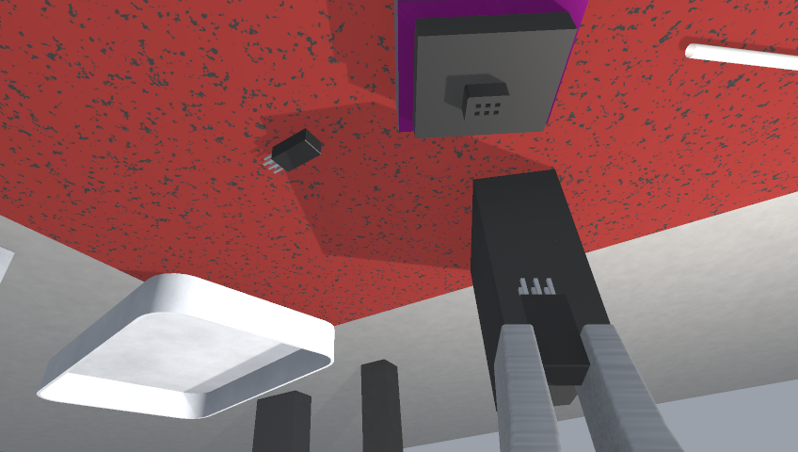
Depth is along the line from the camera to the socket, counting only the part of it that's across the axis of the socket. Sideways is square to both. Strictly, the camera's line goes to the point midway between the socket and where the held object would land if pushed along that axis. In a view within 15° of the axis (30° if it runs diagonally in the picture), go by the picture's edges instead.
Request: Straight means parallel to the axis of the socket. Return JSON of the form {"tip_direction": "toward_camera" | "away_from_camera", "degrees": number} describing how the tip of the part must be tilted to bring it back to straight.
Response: {"tip_direction": "toward_camera", "degrees": 16}
